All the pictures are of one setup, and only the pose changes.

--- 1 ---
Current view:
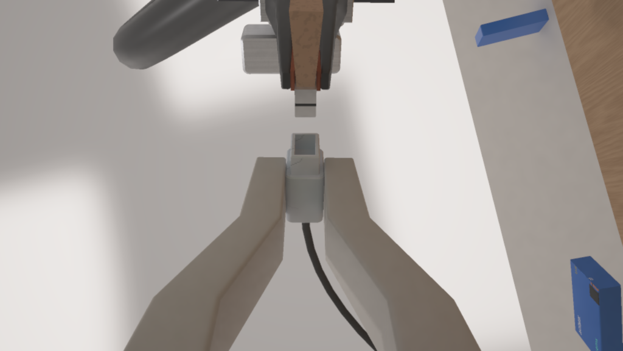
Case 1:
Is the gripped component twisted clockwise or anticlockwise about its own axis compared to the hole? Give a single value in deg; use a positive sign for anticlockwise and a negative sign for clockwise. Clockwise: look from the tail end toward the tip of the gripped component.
0
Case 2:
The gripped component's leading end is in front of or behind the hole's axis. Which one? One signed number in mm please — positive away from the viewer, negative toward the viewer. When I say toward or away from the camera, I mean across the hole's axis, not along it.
0.0
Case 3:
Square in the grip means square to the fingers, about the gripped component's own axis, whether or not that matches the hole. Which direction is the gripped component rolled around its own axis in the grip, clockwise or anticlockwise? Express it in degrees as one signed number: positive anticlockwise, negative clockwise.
0
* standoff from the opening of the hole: 11.9 mm

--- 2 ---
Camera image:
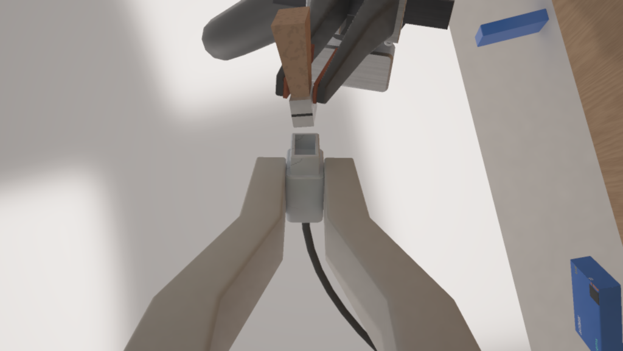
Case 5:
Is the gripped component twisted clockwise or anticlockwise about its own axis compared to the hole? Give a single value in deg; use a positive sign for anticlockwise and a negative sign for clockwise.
-5
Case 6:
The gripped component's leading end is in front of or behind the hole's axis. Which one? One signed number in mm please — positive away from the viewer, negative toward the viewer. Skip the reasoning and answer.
-1.5
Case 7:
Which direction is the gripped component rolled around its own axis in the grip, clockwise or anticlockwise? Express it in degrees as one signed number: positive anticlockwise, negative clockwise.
9
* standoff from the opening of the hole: 9.8 mm

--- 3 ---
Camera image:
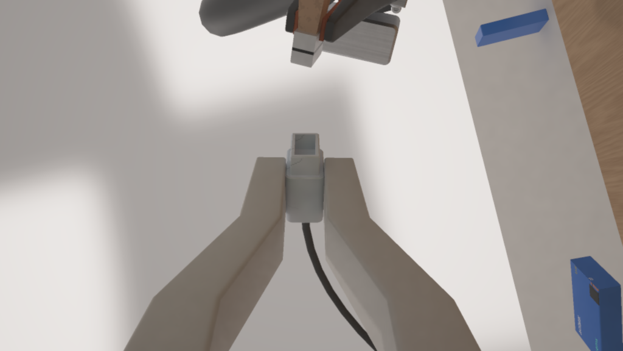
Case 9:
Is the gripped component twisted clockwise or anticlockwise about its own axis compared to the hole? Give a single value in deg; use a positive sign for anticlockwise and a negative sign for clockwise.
-15
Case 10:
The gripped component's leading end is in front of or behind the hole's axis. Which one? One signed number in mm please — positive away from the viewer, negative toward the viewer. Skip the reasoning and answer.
1.5
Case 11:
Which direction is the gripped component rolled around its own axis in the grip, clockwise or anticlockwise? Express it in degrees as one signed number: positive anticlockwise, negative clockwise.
0
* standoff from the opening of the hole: 26.1 mm

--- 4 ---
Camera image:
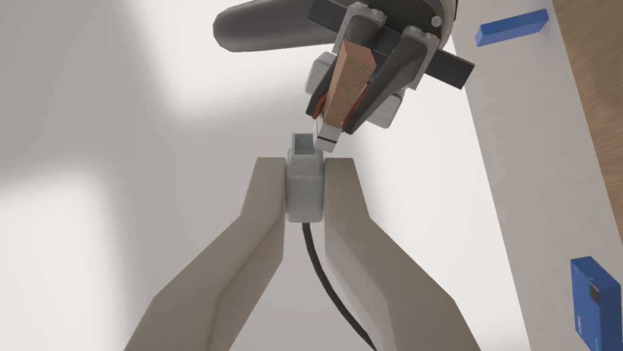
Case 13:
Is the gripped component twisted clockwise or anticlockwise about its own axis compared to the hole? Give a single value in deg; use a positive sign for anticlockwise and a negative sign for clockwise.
0
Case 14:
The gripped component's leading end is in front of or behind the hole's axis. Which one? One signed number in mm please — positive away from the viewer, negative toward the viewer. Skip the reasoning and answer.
0.1
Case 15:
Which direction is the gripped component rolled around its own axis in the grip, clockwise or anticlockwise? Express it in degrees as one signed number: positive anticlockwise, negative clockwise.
19
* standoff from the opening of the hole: 1.1 mm

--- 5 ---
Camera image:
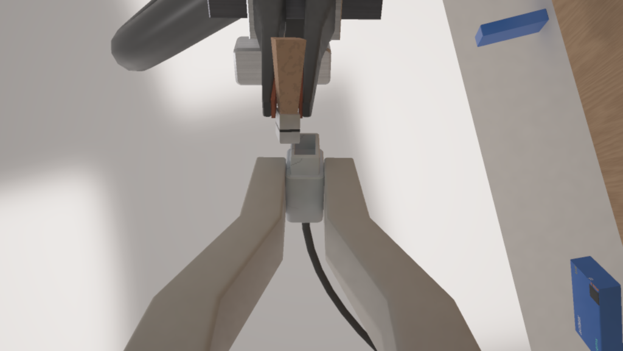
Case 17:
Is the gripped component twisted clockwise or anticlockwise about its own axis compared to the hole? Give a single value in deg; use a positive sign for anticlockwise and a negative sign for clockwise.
9
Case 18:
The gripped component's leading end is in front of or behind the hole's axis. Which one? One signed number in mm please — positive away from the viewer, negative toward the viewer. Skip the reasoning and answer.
0.2
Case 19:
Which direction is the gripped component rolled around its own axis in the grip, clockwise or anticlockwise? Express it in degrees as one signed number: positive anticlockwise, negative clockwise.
9
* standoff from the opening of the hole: 1.7 mm

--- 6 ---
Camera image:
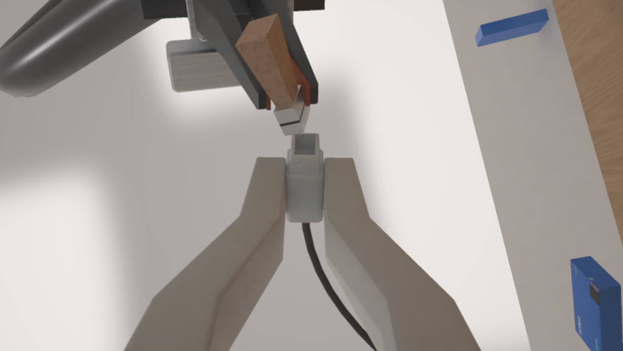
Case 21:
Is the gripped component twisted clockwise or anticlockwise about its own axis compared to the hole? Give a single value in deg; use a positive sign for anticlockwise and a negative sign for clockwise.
-10
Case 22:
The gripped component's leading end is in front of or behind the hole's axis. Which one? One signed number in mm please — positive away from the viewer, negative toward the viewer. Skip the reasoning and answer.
-3.5
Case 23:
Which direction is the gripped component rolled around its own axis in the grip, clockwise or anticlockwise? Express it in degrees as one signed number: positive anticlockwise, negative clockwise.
-25
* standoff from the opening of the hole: 9.2 mm

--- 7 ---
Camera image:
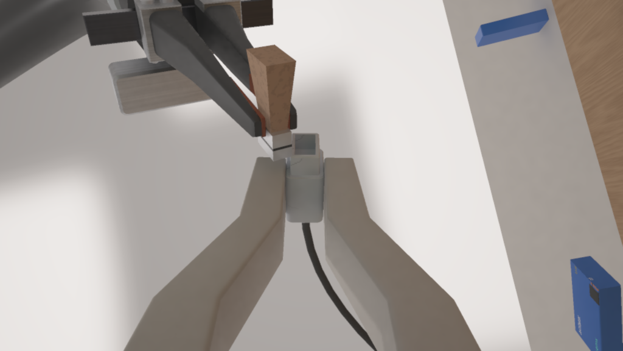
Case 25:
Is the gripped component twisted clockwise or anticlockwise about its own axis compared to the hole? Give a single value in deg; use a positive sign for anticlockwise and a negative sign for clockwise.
27
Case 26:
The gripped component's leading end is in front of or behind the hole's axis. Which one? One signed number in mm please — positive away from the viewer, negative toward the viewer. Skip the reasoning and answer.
-3.5
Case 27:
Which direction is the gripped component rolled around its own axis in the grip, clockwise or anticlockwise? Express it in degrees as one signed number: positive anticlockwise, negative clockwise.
2
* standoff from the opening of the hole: 0.2 mm
